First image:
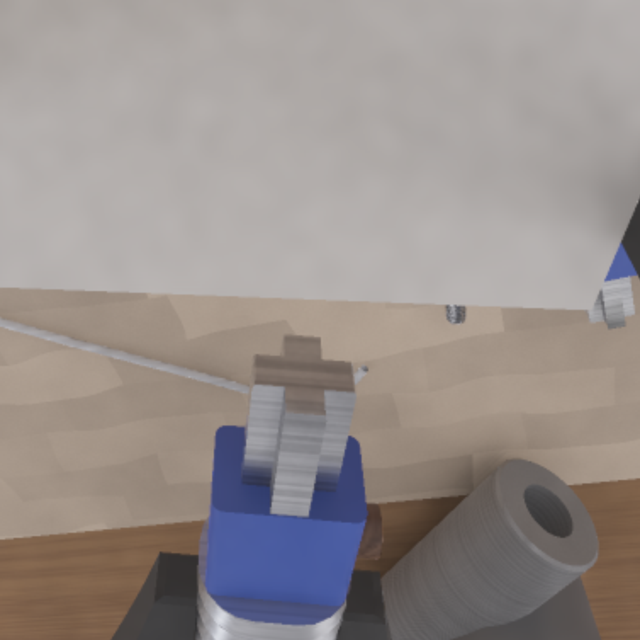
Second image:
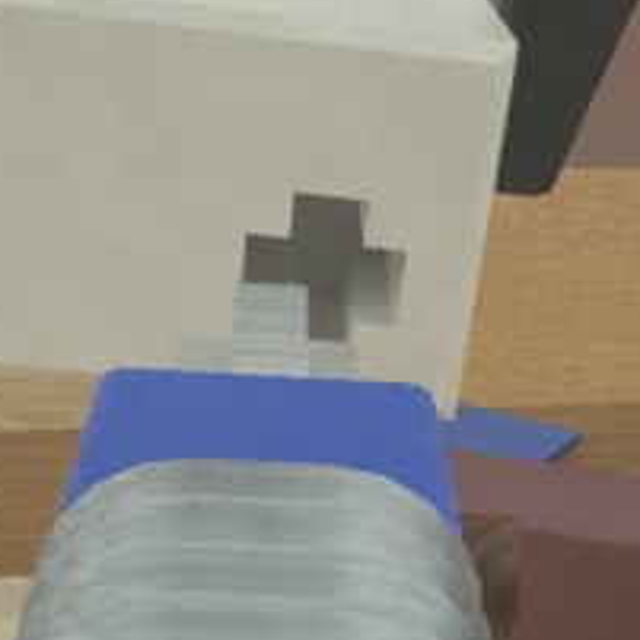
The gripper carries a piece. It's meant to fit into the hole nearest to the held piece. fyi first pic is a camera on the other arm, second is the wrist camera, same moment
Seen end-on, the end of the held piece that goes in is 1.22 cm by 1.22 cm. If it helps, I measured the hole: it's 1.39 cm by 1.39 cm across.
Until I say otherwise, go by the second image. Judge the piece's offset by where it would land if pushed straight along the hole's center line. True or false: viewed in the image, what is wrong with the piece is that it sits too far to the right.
False

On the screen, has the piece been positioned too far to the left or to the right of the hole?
It has been positioned too far to the left.

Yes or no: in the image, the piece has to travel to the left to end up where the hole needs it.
No

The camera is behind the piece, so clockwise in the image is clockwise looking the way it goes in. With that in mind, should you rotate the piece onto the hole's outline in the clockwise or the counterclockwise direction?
Rotate it in the clockwise direction.

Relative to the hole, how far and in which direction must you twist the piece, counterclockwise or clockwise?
Twist it 3° clockwise.

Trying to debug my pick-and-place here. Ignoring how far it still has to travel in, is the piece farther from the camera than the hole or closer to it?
Closer
